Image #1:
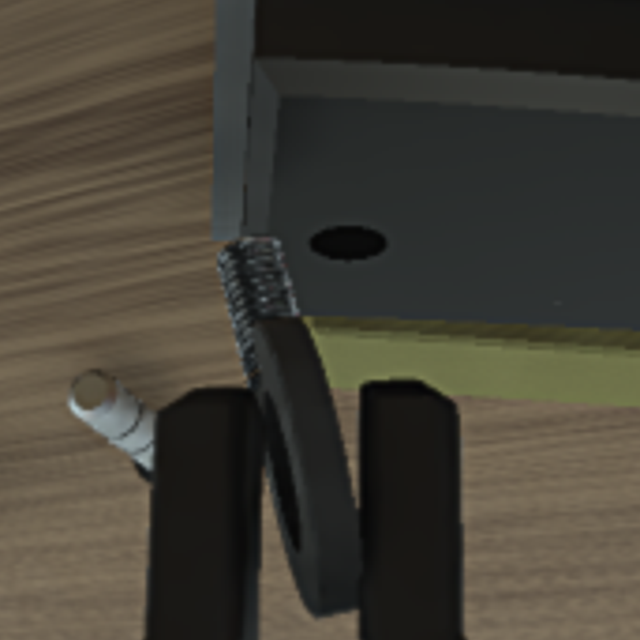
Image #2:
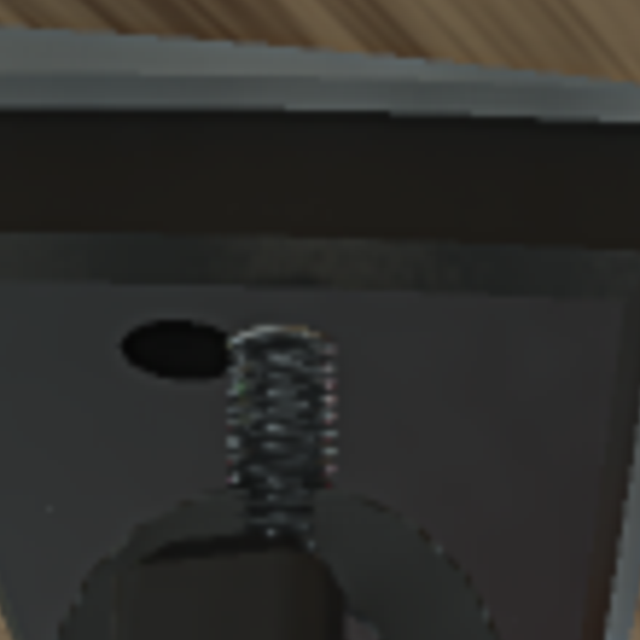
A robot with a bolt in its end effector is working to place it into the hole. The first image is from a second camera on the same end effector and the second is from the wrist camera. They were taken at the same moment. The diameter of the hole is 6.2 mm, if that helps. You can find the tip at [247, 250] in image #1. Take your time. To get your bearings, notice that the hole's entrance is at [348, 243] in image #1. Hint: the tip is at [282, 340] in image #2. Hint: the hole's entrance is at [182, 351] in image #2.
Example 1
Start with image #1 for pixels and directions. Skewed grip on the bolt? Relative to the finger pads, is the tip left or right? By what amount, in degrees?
14° left
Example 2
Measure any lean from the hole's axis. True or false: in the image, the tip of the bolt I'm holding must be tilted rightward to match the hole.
True
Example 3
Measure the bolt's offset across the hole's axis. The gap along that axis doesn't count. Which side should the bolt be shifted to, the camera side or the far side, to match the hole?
The far side, 6.2 mm.
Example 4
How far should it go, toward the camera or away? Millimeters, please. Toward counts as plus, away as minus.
-6.2 mm
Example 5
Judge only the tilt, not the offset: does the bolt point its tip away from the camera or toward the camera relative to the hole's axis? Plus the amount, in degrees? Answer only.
2° away
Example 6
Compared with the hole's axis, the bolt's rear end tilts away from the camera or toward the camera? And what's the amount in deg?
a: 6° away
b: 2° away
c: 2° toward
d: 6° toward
c
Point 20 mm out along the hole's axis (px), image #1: [348, 487]
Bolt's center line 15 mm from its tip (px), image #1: [294, 435]
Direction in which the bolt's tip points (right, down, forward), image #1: [-0.24, -0.94, 0.25]
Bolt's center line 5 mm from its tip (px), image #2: [280, 445]
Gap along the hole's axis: 3.8 mm
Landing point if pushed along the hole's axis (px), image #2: [288, 270]
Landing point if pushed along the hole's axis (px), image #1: [248, 205]
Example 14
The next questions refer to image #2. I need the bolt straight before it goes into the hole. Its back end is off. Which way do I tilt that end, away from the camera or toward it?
Toward the camera.
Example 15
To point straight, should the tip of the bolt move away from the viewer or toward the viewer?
away
